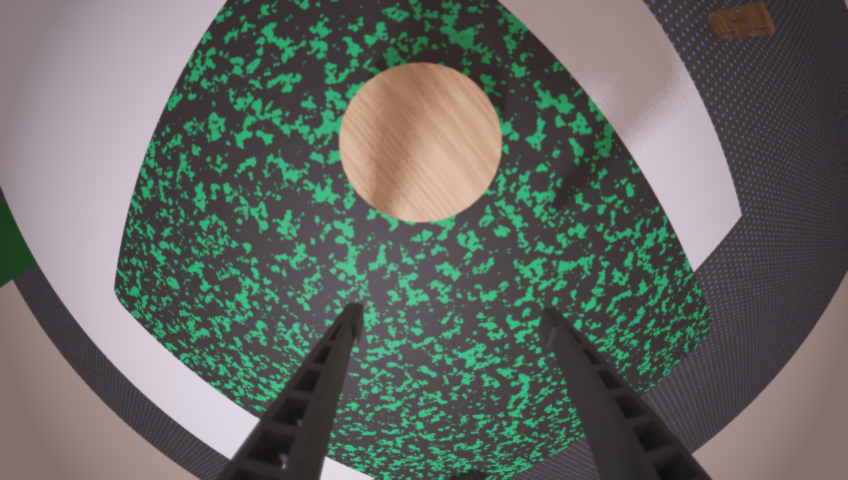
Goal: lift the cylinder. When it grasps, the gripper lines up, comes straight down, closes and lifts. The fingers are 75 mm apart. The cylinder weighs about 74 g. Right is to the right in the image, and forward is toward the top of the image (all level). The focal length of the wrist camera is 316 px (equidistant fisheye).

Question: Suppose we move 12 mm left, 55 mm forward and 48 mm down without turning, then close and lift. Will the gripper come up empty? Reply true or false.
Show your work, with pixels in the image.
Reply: Open fingertips: (350, 163) and (501, 169)
Their height above the table: 11 mm
Way in: clear.
The fingers overlap it by 23 mm from their tips.
Width at the pads: 66 mm
Once gripped, the pads press on it about 15° from head-on.
Weight: about 74 g
Center of mass: (420, 141), 12 mm horizontally from the middle of where it's gripped
The pads can hold that.
Answer: false

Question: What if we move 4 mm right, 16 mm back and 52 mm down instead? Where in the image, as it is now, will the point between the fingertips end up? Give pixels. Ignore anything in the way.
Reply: (453, 288)

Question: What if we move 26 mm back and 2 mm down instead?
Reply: (451, 359)

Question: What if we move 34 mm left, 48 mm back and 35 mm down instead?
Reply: (388, 348)

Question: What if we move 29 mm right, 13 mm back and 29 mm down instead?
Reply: (504, 303)

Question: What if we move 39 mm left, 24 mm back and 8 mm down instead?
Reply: (368, 347)

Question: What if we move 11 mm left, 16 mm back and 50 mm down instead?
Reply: (427, 288)

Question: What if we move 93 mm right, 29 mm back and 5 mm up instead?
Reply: (628, 357)
